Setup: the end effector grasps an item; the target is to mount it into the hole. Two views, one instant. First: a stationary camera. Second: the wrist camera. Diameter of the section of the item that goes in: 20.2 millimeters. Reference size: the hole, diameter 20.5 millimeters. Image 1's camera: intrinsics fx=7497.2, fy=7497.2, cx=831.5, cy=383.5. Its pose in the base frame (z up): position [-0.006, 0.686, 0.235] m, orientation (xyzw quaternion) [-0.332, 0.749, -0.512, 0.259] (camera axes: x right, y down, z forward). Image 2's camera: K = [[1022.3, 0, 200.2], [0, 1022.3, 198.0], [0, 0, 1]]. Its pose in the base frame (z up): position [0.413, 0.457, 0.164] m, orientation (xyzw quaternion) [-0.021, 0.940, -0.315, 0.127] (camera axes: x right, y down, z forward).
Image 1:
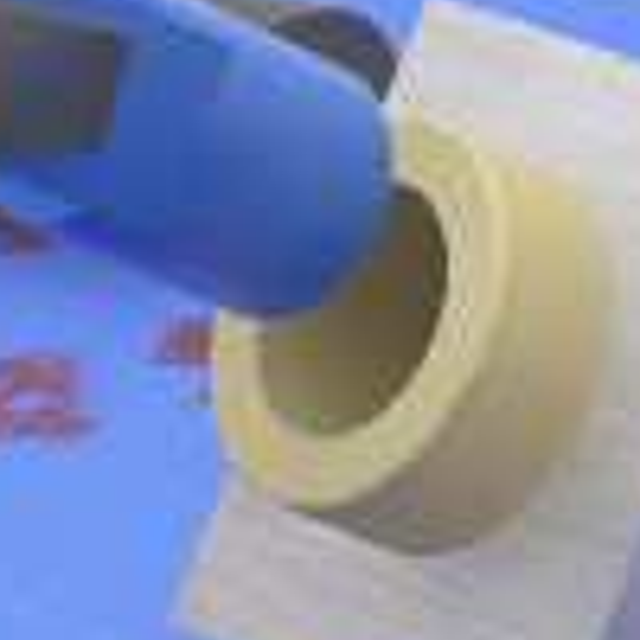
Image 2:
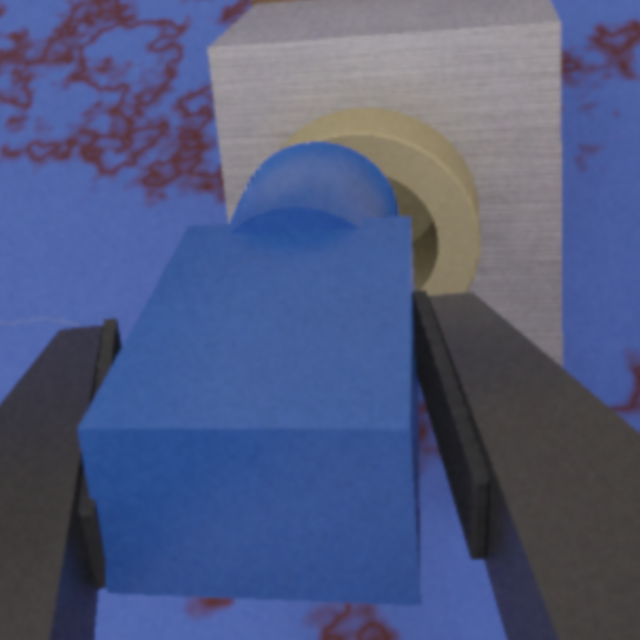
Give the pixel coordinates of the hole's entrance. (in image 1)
(351, 309)

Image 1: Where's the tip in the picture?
(299, 195)

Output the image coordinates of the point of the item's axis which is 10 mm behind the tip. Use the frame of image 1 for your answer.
(205, 154)

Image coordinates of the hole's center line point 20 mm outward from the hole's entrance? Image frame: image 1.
(156, 223)

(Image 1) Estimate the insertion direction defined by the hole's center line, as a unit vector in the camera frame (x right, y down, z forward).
[0.67, 0.30, 0.68]

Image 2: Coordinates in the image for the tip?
(319, 214)

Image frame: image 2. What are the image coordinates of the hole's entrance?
(360, 243)

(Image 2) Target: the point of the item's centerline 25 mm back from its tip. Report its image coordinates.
(299, 298)

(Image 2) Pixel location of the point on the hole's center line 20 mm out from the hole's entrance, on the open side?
(344, 309)

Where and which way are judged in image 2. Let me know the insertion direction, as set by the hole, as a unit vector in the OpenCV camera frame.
[0.23, -0.34, 0.91]

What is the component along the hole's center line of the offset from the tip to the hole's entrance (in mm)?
5

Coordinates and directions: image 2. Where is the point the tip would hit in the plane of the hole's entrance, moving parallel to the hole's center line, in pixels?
(324, 200)

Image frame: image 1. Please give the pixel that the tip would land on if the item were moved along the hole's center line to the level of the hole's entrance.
(349, 218)

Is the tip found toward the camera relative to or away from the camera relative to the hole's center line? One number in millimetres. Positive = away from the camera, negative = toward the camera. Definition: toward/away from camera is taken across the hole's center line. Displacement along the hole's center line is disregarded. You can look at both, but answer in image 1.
5

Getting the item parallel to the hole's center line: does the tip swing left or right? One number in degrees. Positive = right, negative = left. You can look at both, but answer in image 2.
2

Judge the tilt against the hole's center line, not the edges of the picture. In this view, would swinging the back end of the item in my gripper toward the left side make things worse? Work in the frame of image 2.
No
